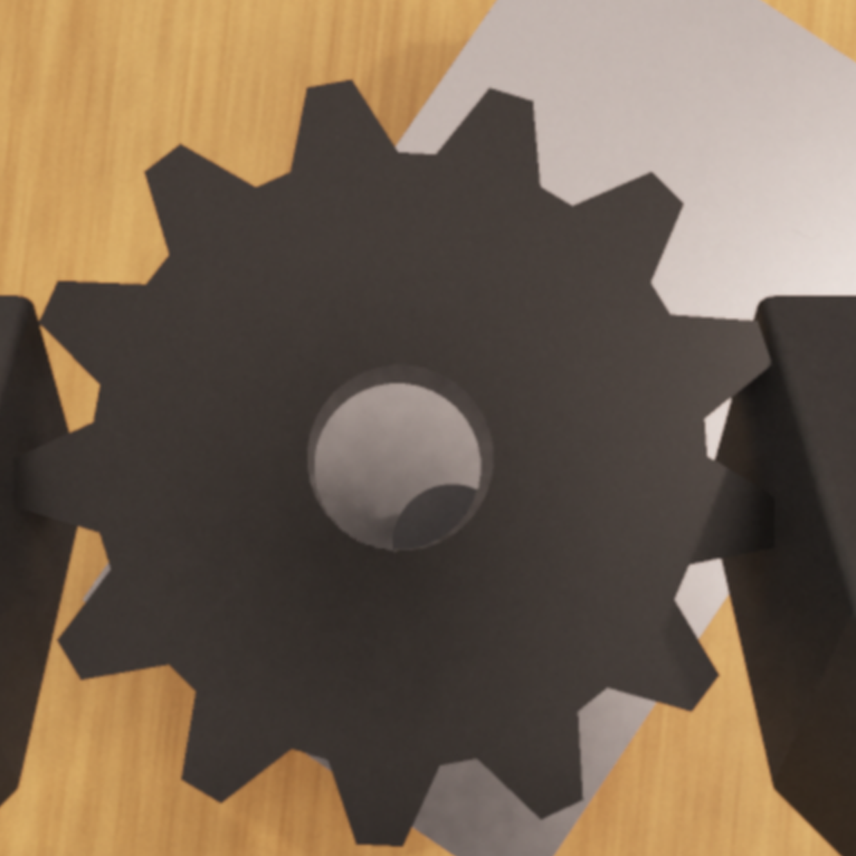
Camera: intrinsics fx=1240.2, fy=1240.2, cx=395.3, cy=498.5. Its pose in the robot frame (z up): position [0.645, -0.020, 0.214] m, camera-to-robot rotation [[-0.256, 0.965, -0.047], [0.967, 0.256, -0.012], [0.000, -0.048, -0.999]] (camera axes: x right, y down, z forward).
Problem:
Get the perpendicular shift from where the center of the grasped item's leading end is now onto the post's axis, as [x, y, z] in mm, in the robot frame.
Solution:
[4.1, 6.2, 0.0]
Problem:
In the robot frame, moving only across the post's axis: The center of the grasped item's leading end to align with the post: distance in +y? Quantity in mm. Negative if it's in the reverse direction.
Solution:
6.2
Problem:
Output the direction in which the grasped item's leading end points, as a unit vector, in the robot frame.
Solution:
[-0.01, -0.02, -1.00]
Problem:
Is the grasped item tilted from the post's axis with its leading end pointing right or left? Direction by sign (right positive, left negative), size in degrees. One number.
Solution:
-1
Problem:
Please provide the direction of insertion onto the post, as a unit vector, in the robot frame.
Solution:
[0.00, 0.00, -1.00]
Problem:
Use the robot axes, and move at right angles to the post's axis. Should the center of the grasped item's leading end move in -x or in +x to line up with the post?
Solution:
+x
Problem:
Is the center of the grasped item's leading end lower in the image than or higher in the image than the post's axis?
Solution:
Higher
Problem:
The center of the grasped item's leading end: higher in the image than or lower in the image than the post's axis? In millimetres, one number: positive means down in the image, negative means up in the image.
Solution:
-5.6
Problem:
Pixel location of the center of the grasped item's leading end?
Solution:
[397, 466]
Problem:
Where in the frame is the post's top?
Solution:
[452, 543]
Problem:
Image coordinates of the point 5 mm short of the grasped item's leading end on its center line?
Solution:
[398, 462]
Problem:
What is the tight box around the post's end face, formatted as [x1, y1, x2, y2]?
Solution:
[392, 484, 512, 604]
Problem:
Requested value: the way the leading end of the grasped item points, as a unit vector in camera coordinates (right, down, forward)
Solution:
[-0.02, 0.03, 1.00]
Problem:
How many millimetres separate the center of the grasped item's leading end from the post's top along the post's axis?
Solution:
Hard to tell from nearly end-on: roughly 11 to 23 mm. A look from the side would settle it.
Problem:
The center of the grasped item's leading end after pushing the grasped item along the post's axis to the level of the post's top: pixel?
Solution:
[397, 482]
